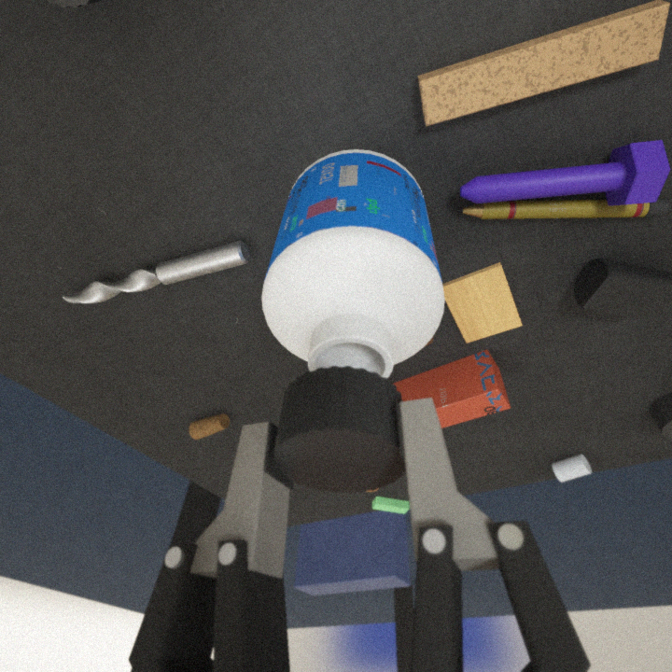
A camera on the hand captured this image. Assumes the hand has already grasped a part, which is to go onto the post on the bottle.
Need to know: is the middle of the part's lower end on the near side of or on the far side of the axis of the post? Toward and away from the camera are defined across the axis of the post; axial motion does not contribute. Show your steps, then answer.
Leading end at (343, 404), post at (350, 366)
Gap along the axis ≈ 20.1 mm
Pushed straight on, it lands at (345, 355)
Its miss has a component of 10.9 px to the near side
Scale that way ≈ 1.87 px/mm
Offset = 10.9 / 1.87 = 5.8 mm
Answer: Near side
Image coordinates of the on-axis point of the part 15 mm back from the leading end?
(340, 448)
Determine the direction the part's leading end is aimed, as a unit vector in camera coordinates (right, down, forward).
[0.04, -0.71, 0.71]
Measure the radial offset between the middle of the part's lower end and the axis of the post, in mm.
6.1 mm
